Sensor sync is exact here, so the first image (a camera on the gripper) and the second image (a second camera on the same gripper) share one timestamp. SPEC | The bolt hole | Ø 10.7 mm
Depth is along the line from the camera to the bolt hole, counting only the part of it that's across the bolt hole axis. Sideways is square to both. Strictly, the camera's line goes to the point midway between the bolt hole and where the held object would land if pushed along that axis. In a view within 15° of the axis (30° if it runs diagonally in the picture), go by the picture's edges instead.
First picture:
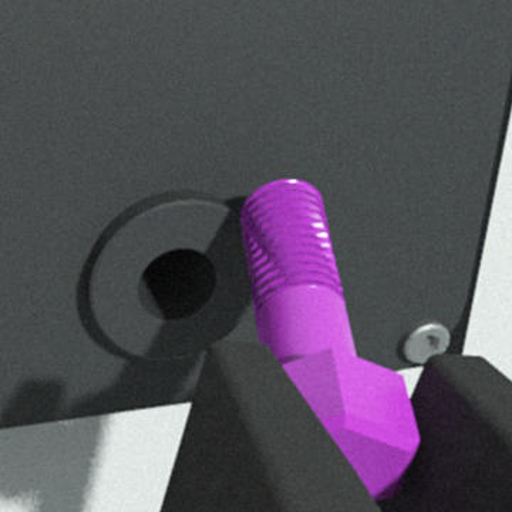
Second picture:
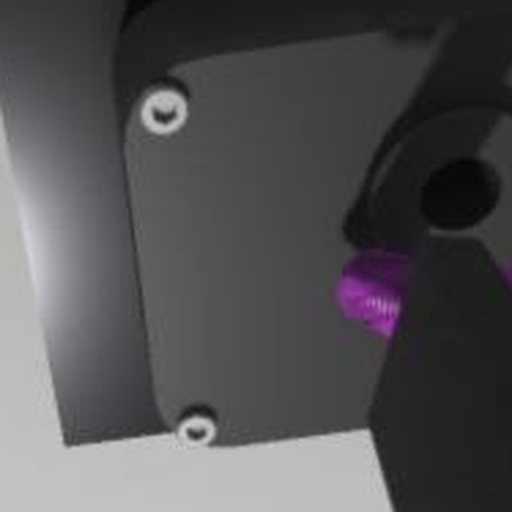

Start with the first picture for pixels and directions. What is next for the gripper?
Swing the gripped bolt's rear end 18.9° right and 8.4° closer to the camera, pivoting on its tip. Shift the gripped bolt 15.7 mm left and 1.3 mm farther from the camera. Then push it straight in.
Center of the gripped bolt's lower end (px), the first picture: [280, 208]
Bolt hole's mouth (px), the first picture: [176, 284]
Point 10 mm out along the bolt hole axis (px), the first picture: [198, 318]
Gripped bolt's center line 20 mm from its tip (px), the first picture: [301, 321]
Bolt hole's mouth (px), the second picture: [460, 195]
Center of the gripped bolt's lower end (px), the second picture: [370, 284]
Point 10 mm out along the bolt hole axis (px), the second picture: [487, 231]
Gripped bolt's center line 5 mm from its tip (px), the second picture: [387, 291]
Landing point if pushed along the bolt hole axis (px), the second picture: [365, 274]
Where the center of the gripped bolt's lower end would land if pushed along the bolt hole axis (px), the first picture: [273, 201]

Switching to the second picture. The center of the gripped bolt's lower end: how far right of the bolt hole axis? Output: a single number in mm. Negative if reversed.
-15.5

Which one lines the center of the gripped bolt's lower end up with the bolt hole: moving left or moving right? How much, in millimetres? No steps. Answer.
15.5 mm right
